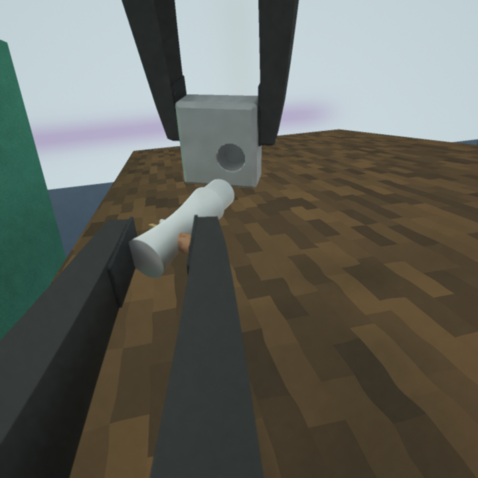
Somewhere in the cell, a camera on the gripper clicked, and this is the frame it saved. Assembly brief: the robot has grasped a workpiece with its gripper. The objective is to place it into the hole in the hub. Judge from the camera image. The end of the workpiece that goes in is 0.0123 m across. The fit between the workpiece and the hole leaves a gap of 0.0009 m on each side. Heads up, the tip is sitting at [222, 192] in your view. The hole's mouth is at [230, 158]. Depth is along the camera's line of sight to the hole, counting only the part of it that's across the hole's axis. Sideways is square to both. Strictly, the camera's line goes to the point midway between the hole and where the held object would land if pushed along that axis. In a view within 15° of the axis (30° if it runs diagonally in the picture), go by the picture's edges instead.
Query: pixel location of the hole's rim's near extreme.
[237, 146]
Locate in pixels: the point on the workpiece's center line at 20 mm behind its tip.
[195, 214]
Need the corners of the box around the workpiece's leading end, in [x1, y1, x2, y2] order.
[210, 179, 234, 204]
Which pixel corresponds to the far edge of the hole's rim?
[224, 169]
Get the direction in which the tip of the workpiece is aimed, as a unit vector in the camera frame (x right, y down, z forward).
[0.47, -0.52, 0.71]
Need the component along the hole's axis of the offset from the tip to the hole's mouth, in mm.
29.7
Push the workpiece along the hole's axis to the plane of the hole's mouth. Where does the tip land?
[237, 164]
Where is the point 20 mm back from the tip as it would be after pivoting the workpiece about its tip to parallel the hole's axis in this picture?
[208, 216]
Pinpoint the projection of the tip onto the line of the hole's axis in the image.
[214, 185]
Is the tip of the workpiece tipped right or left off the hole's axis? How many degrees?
13° right
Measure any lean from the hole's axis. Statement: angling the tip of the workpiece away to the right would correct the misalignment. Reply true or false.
false
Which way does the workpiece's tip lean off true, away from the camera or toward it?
Toward
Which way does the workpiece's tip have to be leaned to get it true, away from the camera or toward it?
Away
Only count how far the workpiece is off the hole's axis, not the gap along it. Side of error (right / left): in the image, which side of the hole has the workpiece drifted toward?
Right
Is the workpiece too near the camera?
No
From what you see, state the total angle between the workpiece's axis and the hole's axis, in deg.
16
